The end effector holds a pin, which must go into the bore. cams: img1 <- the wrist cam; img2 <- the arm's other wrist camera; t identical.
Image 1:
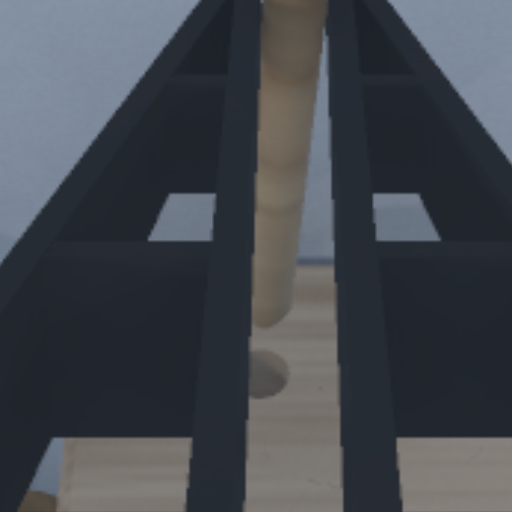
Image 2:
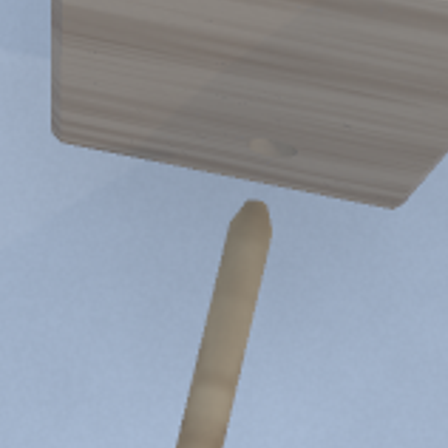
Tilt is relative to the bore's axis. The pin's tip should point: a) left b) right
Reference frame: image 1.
b
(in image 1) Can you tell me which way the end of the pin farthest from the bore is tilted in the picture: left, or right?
Right
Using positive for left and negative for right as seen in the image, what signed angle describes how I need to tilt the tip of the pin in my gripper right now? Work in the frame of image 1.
-3°
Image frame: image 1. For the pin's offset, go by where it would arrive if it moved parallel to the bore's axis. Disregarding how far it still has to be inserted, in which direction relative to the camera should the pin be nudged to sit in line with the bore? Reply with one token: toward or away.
toward
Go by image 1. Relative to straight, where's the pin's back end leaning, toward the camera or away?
It's leaning toward the camera.
